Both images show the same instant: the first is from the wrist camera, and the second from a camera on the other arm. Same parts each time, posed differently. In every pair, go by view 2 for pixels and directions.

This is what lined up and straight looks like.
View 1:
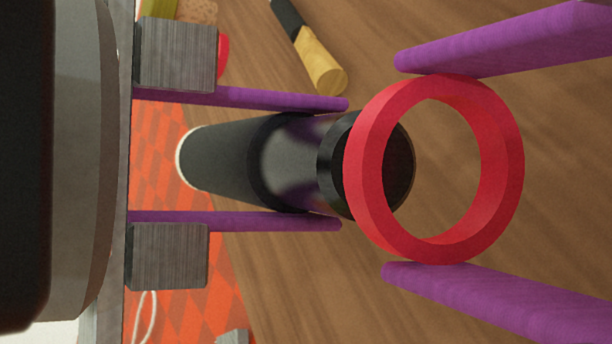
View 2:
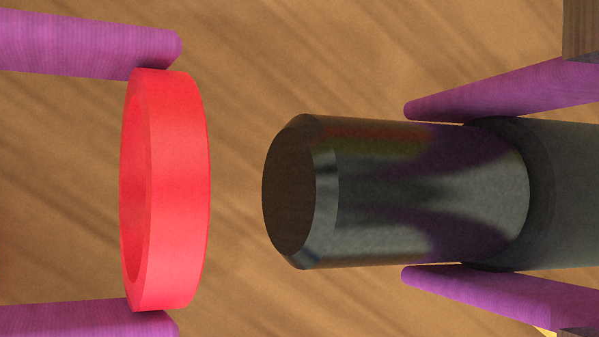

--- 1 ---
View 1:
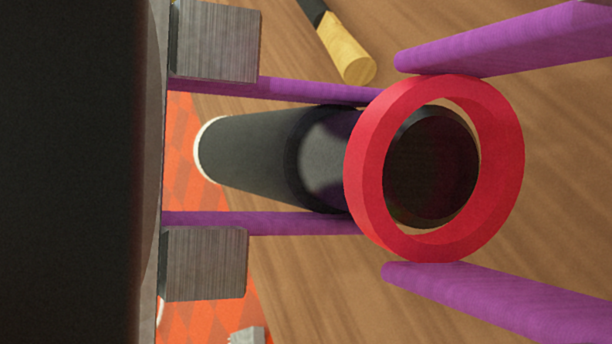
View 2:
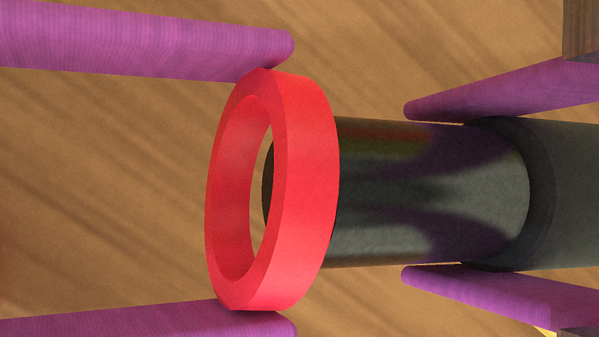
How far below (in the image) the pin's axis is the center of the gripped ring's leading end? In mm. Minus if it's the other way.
0.2

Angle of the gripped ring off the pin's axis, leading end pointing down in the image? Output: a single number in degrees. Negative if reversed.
5

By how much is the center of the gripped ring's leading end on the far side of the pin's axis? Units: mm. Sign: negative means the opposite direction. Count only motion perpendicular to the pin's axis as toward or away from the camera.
-4.7
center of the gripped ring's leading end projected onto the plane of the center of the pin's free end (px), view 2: (300, 193)
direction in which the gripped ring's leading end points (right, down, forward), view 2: [0.93, 0.10, 0.35]
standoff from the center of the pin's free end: 2.9 mm

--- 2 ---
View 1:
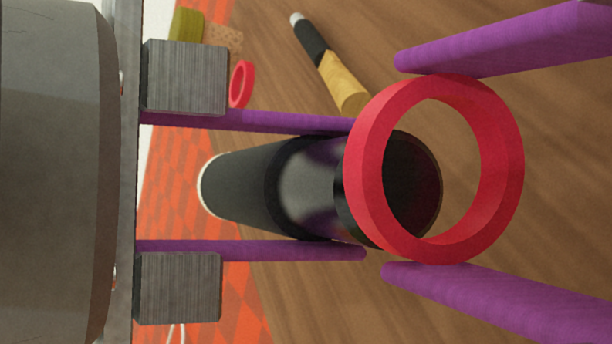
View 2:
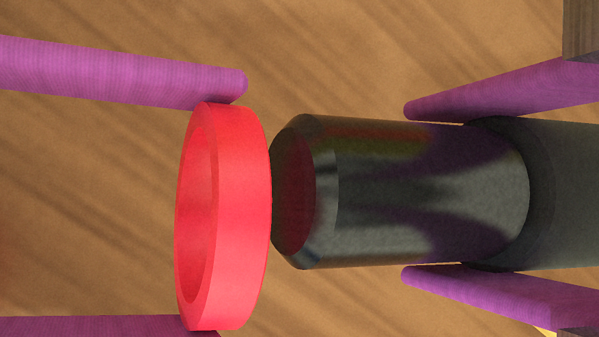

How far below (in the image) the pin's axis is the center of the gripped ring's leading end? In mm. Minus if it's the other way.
3.5

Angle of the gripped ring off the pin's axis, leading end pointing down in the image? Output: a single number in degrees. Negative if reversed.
3

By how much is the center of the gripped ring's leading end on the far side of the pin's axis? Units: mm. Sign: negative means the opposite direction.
0.8
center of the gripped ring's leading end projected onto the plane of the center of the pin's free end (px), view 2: (283, 216)
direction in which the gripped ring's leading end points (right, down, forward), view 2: [0.95, 0.06, 0.31]
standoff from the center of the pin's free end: 7.1 mm

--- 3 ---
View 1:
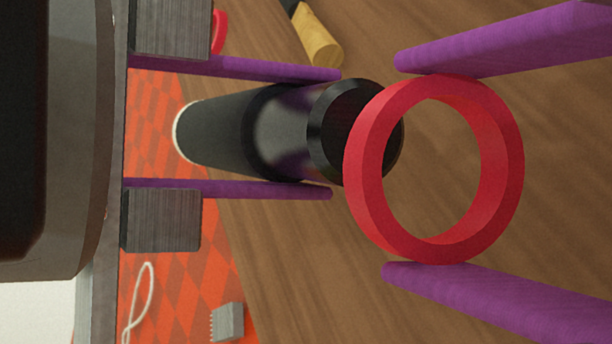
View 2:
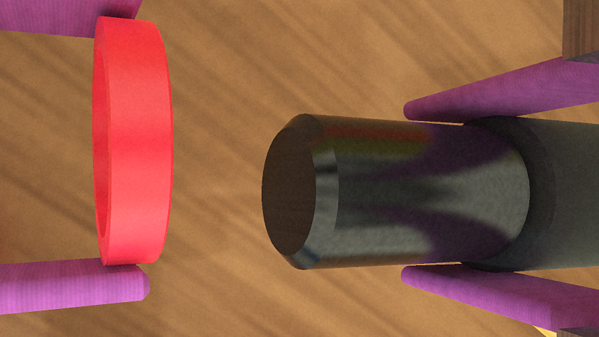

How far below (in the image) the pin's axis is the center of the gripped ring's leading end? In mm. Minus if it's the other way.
-5.7

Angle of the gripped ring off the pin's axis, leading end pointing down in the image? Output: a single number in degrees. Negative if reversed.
-2

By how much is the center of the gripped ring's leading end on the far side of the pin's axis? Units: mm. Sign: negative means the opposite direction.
0.9
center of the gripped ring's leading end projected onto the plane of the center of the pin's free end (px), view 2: (284, 151)
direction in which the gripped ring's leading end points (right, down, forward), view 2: [0.93, -0.03, 0.37]
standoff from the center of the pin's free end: 18.9 mm

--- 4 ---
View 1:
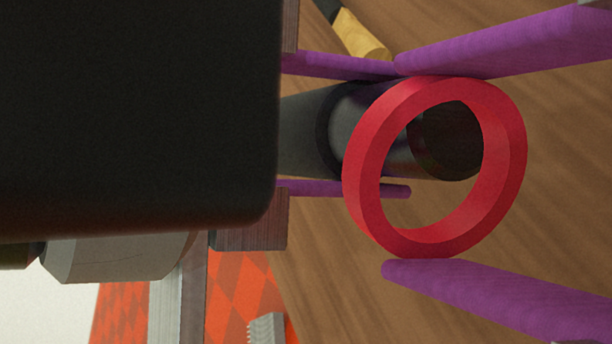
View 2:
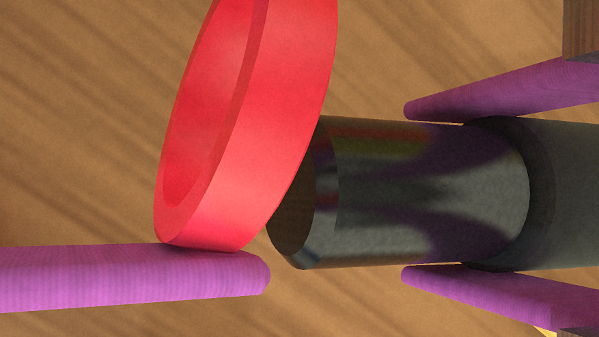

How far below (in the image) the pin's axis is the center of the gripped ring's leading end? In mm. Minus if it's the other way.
-9.0

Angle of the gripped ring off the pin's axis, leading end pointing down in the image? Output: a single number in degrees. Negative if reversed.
15

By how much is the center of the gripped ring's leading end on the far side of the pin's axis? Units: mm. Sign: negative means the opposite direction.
-15.3
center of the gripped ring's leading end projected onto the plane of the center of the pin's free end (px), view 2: (347, 120)
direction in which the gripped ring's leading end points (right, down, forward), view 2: [0.90, 0.26, 0.35]
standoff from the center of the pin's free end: 10.7 mm

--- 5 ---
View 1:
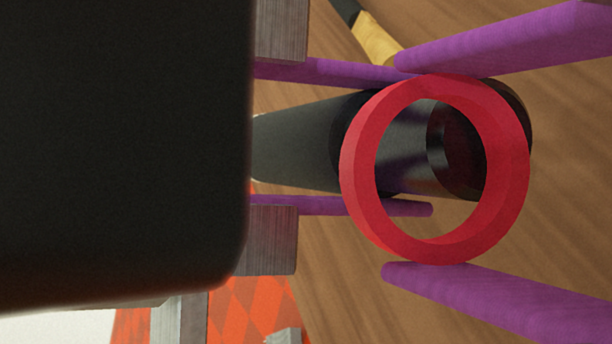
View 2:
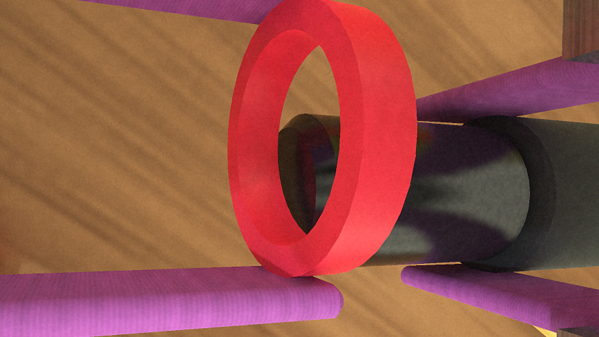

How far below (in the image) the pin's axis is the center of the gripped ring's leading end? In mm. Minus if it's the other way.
-6.3

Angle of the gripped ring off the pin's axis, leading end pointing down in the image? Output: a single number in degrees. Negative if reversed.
0

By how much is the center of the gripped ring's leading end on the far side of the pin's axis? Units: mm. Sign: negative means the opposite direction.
-12.7
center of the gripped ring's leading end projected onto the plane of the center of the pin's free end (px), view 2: (333, 143)
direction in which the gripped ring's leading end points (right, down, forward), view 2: [0.90, 0.00, 0.43]
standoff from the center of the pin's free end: 1.2 mm
